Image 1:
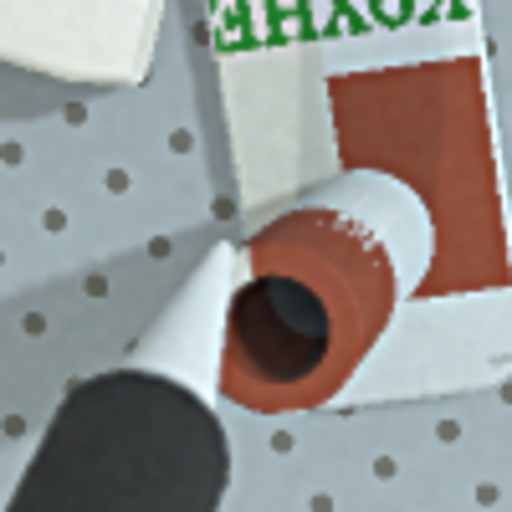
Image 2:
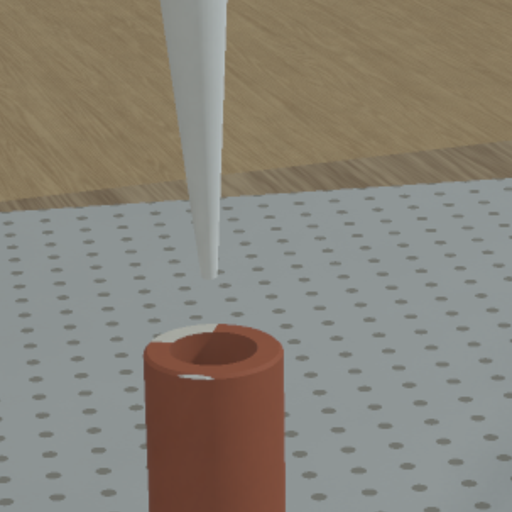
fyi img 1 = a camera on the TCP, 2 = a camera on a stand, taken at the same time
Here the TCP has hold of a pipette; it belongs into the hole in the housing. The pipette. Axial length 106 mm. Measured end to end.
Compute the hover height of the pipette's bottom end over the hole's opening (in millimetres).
5.3 mm
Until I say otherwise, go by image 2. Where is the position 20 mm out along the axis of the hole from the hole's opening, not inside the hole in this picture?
(208, 169)
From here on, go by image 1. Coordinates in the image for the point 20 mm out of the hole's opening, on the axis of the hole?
(237, 369)
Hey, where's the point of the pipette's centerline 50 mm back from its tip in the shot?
(133, 468)
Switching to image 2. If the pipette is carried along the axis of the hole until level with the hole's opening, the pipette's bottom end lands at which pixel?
(210, 320)
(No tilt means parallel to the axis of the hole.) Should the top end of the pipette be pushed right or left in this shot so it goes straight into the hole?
Right.
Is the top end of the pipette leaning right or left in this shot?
Left.
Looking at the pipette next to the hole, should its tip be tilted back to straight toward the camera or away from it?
Its tip should be tilted back toward the camera.
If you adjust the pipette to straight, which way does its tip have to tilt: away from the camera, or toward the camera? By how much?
Toward the camera, 9.6 degrees
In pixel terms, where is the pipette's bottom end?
(209, 275)
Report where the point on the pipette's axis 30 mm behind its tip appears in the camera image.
(194, 20)
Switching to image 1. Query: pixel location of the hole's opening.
(275, 330)
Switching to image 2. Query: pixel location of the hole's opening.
(213, 348)
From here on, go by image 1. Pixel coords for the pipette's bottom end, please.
(223, 251)
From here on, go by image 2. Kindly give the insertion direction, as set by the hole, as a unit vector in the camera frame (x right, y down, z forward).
[0.01, 0.93, 0.36]
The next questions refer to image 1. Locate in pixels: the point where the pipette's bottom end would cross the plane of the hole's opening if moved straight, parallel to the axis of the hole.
(233, 243)
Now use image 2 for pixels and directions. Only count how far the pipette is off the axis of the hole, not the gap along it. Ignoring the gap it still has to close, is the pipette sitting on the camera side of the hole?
No
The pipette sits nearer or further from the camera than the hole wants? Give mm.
Further, 8.1 mm.
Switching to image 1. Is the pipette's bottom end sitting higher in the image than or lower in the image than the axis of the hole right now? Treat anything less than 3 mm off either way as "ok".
higher
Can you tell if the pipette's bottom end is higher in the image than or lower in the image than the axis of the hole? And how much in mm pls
higher, 7.4 mm
